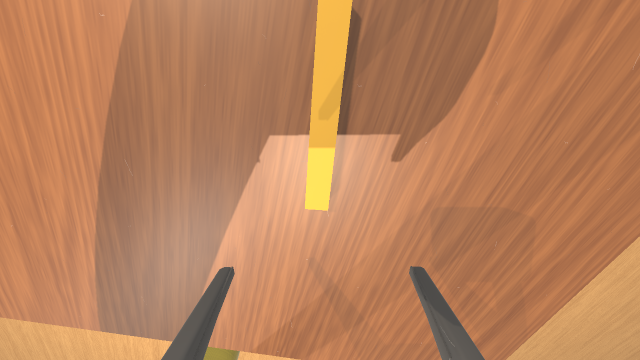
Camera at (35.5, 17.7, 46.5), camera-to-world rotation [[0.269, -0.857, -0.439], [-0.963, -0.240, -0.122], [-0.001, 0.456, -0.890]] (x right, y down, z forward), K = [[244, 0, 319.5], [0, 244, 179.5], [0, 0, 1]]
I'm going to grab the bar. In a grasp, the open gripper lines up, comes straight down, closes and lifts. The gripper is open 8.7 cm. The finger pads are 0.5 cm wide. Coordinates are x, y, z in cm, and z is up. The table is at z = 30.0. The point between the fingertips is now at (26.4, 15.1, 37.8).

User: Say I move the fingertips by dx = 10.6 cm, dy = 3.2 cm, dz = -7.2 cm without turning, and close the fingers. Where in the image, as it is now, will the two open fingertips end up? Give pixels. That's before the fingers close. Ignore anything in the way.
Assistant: (239, 23) and (396, 22)

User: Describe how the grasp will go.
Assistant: It's held firmly, and lifts cleanly.
